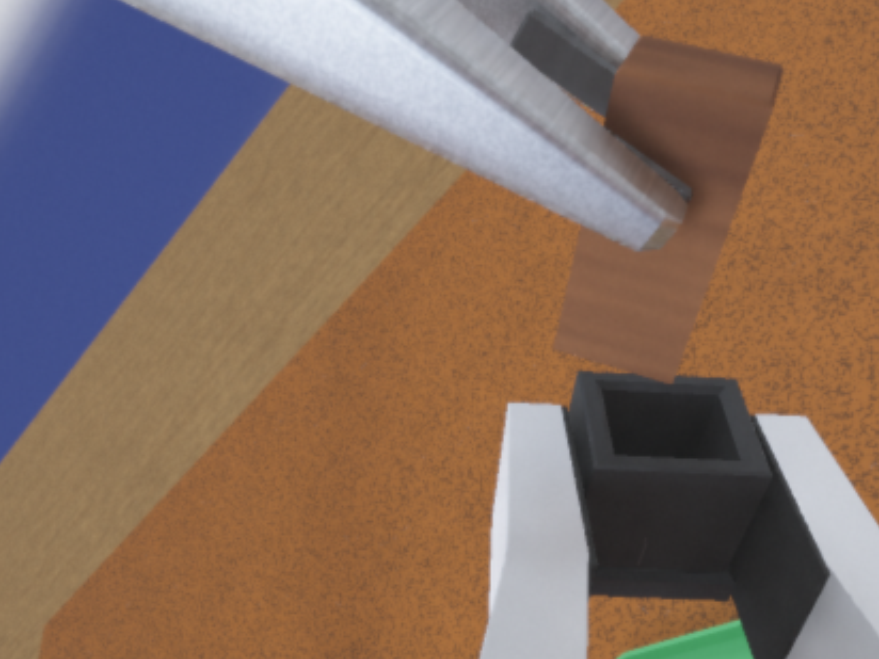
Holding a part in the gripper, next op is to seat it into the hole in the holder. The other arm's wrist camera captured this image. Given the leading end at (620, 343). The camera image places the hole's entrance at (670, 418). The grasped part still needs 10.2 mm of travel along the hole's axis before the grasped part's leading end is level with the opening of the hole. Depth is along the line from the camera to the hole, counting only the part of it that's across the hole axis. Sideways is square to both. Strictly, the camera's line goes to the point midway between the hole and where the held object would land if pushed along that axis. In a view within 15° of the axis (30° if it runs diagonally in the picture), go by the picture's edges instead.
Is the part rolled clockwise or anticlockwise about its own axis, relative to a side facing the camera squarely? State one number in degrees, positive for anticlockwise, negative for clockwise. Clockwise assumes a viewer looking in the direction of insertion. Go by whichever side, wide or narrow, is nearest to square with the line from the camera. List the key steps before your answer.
Across its leading end, its midline runs from (567, 328) to (675, 359)
Square to the camera, that would run from (567, 329) to (675, 357)
So it's rolled about 3° clockwise
Answer: -3
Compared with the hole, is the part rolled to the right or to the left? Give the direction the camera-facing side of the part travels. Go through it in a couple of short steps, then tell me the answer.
Across its leading end, its midline runs from (567, 328) to (675, 359)
Matched to the hole, that would run from (566, 339) to (675, 347)
So it's rolled about 21° to the left
Answer: Left
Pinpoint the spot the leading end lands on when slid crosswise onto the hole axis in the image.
(691, 357)
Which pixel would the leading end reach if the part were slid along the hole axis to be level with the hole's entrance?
(604, 405)
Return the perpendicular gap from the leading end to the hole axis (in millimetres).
8.7 mm
